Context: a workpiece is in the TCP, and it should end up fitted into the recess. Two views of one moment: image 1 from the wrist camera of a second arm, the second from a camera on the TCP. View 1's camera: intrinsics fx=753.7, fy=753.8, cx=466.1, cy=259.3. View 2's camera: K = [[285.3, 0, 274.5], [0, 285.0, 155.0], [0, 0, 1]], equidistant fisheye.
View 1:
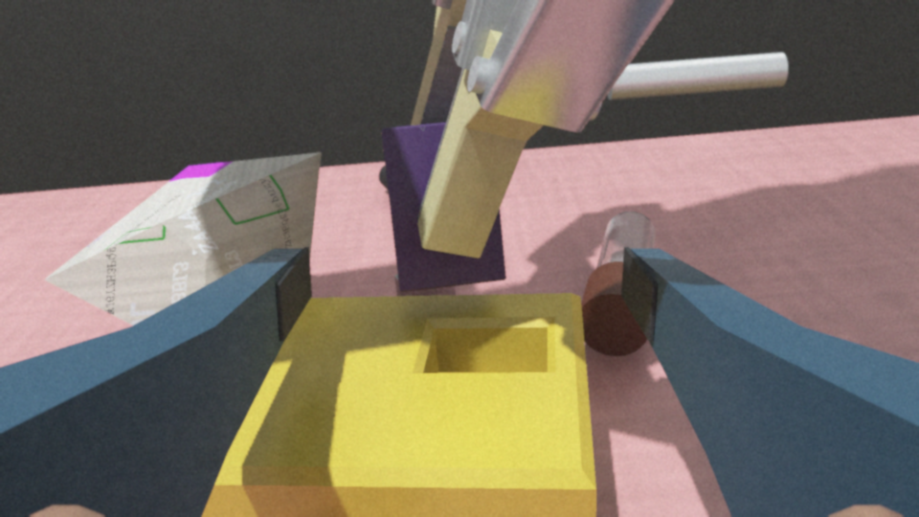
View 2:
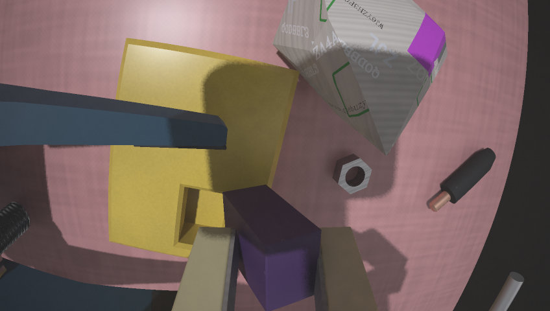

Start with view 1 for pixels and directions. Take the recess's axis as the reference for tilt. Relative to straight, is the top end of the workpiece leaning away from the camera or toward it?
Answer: It leans 18 degrees away from the camera.

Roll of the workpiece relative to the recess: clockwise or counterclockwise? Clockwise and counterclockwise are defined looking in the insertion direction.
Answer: counterclockwise

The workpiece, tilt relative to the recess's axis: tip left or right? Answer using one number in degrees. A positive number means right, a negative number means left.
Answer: 1

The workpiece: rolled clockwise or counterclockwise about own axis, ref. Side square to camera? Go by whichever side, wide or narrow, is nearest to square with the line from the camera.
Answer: counterclockwise

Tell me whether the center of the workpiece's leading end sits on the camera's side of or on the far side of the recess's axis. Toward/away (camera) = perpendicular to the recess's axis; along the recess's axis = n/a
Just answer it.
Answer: far side

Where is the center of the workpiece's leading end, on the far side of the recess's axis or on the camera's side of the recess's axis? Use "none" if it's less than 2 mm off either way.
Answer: far side

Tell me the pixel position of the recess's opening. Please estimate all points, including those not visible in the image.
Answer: (486, 343)

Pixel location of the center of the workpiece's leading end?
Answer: (450, 280)

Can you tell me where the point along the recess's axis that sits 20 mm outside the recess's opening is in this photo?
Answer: (479, 239)

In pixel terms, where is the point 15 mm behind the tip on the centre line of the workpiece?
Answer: (441, 200)

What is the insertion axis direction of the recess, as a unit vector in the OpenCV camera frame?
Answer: [0.07, 0.89, 0.44]

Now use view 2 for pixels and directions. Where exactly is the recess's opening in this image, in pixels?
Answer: (202, 222)

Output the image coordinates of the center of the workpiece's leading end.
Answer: (245, 217)

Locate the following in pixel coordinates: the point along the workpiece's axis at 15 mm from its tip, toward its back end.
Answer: (266, 243)

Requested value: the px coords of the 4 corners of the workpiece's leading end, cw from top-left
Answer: (222, 191), (265, 183), (265, 239), (226, 248)

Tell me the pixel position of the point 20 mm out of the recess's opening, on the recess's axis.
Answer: (196, 259)

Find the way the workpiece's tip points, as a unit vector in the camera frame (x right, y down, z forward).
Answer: [-0.44, -0.26, 0.86]

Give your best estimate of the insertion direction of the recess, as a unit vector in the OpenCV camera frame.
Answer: [-0.14, -0.27, 0.95]

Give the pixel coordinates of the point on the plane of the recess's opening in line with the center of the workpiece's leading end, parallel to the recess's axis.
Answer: (244, 208)

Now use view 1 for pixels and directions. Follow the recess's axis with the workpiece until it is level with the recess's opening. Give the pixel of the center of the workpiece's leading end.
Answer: (453, 308)

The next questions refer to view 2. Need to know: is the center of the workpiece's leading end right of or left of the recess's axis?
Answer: right

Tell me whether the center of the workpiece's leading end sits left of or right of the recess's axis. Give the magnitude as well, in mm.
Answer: 13.0 mm right
